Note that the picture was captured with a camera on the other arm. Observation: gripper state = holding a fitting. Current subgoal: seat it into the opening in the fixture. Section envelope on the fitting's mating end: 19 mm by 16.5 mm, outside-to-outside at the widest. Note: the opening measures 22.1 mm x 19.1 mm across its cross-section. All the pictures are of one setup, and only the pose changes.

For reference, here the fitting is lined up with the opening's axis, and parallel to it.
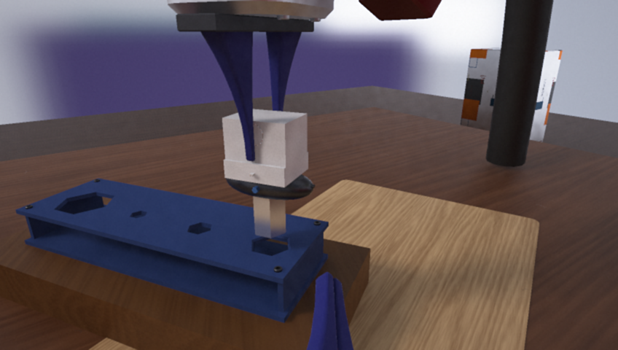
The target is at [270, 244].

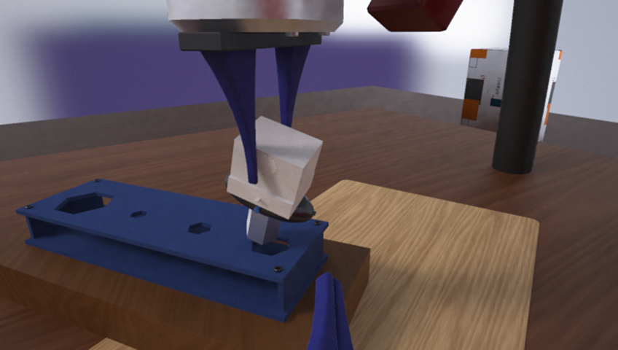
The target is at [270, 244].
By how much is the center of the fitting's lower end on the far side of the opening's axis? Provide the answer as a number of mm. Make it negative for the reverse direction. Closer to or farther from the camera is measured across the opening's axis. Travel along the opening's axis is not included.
3.8

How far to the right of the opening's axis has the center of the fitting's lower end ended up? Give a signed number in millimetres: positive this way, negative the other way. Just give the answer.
-5.0

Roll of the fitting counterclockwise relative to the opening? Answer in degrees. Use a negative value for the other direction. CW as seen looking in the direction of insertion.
3

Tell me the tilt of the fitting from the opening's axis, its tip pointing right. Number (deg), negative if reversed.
-10

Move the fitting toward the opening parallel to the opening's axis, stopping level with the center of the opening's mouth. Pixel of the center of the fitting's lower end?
[261, 241]

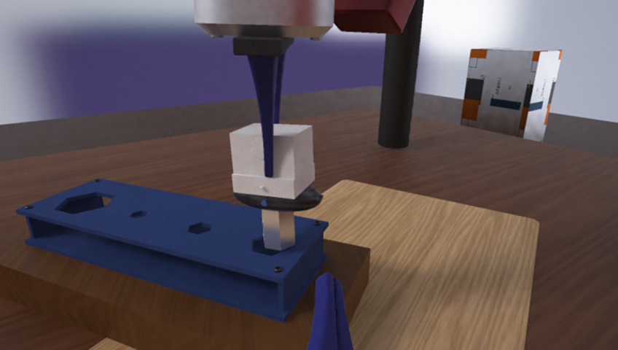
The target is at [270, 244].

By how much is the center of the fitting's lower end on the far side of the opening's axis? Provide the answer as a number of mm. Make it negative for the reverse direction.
-2.3

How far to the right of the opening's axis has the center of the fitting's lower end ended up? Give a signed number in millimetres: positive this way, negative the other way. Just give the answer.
4.7

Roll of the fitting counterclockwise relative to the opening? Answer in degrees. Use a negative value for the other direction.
2

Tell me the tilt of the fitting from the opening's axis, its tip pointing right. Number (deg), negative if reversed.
2

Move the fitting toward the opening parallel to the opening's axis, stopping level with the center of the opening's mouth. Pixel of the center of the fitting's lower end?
[279, 245]

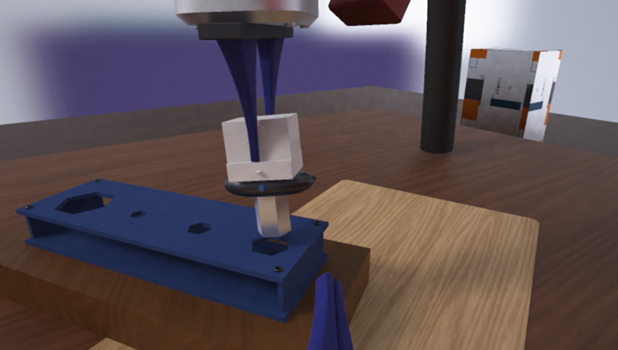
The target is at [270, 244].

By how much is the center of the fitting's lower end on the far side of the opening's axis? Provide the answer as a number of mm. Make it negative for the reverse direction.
2.4

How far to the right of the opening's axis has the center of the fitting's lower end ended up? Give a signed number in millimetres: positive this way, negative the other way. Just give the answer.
2.3

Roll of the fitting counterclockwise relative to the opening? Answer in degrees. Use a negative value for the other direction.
14

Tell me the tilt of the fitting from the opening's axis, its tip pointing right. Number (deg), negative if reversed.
4

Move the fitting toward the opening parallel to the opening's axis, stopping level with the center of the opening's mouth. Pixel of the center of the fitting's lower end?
[275, 241]

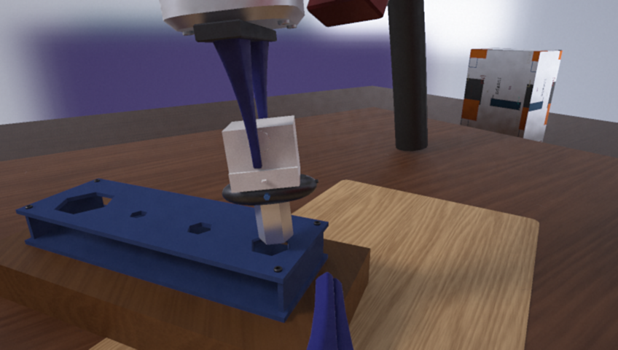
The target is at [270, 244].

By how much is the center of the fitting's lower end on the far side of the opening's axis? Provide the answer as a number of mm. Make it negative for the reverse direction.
-1.7

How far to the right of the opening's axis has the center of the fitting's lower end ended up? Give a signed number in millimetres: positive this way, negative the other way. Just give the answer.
3.2

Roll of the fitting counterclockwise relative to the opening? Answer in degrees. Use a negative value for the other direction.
23

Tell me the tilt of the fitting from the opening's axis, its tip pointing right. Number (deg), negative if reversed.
5

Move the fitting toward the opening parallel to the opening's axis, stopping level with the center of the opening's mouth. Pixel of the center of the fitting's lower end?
[276, 245]

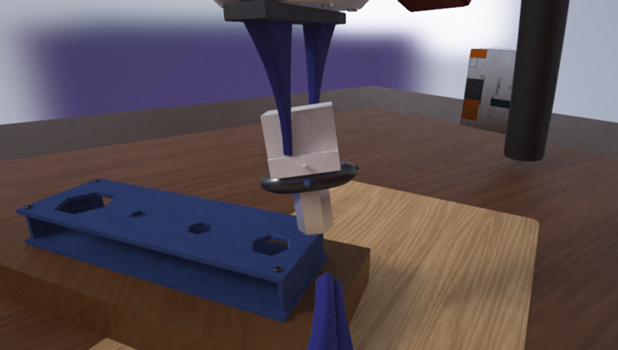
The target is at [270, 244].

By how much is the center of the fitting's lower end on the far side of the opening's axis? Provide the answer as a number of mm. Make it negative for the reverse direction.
-7.6

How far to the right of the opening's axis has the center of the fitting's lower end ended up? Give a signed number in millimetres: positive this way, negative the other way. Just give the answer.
24.7

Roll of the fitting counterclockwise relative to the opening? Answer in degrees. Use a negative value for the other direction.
21

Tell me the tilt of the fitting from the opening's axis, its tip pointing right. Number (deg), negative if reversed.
8

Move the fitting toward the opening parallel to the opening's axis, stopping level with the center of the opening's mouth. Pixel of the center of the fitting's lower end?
[316, 250]

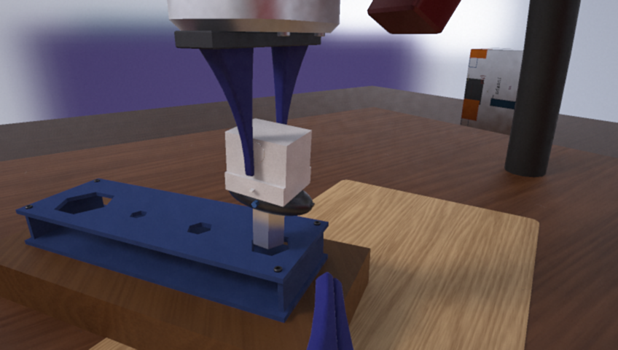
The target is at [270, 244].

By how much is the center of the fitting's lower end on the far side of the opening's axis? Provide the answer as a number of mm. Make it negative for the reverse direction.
0.5

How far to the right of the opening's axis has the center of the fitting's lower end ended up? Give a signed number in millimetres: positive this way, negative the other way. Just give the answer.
-1.1

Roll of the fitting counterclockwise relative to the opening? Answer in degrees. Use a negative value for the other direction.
-3

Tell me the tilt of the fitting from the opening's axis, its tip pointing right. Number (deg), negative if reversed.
-2

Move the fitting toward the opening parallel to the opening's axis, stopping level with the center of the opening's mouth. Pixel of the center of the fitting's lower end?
[268, 243]

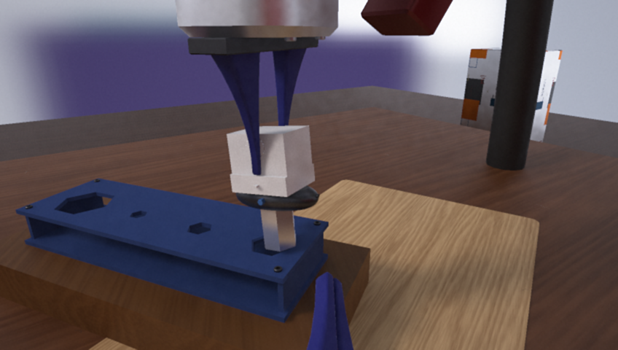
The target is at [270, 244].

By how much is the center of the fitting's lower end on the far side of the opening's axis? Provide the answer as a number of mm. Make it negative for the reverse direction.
-2.9

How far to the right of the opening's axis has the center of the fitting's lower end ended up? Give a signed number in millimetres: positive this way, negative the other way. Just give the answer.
5.5

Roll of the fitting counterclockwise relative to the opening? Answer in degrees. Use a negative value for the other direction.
-5

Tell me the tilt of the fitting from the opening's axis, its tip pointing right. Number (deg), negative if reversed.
4

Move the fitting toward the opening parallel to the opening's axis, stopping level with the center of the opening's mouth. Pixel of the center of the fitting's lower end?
[281, 246]
